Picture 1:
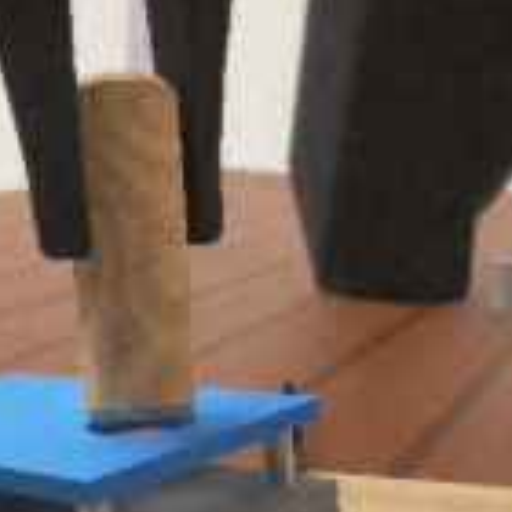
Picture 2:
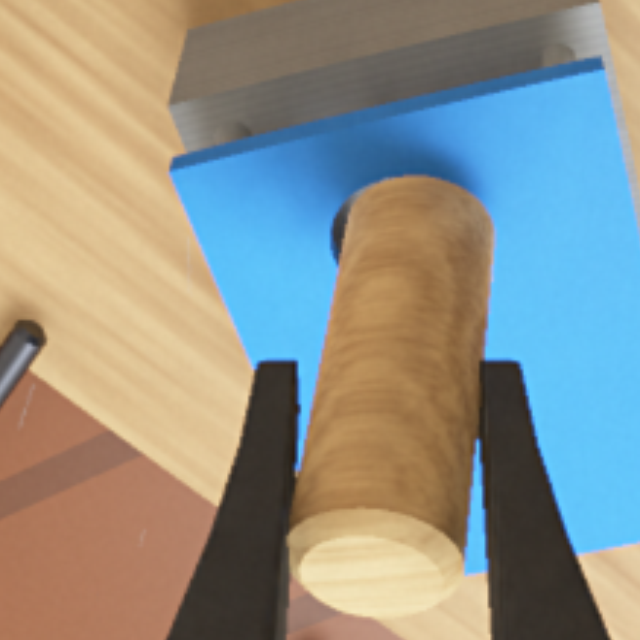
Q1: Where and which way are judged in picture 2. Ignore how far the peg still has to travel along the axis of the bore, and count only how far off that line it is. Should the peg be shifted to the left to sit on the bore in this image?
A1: Yes

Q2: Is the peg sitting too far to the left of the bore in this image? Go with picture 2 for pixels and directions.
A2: No

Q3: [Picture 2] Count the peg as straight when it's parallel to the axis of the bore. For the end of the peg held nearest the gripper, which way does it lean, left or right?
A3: left

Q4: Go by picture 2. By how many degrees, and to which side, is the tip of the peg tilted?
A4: 7° to the right

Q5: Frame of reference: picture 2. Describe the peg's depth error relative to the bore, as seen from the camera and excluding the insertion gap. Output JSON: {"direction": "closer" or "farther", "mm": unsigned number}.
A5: {"direction": "closer", "mm": 3.7}

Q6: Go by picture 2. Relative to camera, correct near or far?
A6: Far

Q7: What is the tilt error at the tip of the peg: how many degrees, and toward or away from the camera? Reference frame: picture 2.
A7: 8° toward the camera
